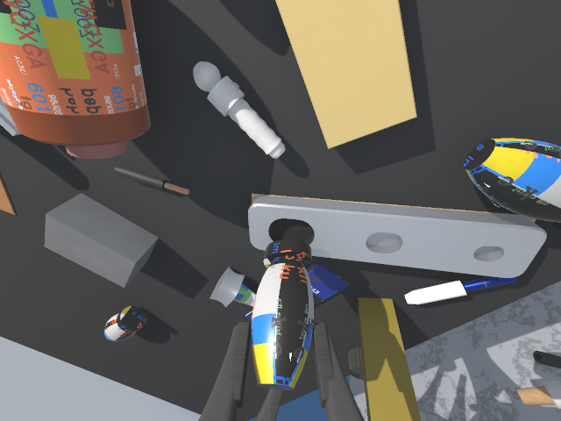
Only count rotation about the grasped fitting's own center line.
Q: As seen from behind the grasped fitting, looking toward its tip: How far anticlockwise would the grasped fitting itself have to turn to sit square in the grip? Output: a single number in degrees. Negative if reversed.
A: -25.0
